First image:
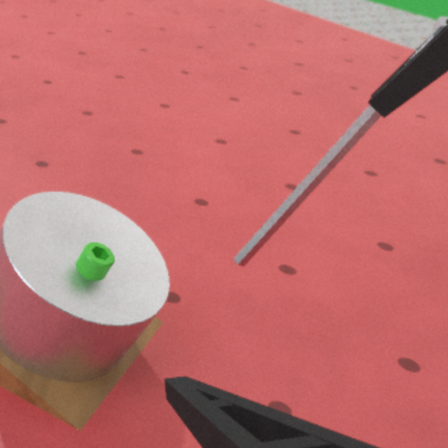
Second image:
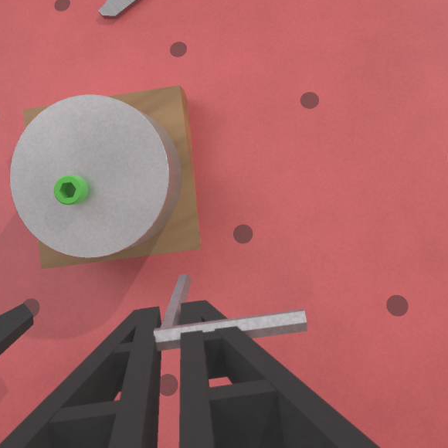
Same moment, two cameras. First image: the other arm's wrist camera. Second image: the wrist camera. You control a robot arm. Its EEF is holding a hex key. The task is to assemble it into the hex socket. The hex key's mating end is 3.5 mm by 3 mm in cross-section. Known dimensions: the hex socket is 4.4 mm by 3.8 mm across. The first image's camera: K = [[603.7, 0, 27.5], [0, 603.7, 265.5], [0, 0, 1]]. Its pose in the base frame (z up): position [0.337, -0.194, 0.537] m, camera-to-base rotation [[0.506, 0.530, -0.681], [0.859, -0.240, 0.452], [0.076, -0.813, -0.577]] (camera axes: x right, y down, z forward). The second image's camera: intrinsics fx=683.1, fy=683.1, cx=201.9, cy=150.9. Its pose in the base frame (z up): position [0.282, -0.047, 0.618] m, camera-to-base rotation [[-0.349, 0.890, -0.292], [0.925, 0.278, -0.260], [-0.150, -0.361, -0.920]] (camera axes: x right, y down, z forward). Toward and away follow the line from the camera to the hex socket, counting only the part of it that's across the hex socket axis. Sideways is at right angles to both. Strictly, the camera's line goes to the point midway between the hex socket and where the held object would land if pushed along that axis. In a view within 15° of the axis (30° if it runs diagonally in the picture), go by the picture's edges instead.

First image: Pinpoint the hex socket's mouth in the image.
(100, 253)
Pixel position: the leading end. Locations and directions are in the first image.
(238, 262)
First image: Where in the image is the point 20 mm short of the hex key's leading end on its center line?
(294, 199)
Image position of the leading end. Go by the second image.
(184, 280)
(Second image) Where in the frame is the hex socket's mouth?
(67, 190)
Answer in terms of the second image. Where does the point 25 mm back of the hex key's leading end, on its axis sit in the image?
(178, 298)
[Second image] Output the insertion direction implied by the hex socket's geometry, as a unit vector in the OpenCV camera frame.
[0.11, 0.06, 0.99]
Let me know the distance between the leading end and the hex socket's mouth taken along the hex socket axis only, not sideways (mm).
2
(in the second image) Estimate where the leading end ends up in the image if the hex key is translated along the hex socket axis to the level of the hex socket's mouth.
(185, 279)
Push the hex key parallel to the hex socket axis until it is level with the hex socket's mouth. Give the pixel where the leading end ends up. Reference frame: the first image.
(233, 268)
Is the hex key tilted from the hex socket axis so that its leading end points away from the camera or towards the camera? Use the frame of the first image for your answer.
towards
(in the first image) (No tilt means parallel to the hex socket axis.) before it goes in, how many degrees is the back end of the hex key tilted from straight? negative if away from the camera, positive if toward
-5°
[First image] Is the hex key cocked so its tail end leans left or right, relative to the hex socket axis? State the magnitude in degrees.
2° right
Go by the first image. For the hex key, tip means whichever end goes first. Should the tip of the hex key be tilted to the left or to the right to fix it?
The tip should be tilted to the right.
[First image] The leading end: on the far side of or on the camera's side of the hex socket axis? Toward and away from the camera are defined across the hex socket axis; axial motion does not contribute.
far side
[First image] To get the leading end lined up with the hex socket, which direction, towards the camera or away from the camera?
towards
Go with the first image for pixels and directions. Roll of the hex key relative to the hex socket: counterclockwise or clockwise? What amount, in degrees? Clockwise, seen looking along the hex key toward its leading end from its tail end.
0°
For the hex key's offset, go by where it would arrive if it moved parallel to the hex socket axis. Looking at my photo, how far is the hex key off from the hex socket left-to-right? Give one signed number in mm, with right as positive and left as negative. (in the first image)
+26 mm
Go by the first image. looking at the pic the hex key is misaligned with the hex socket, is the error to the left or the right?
to the right
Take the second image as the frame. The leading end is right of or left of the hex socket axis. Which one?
right
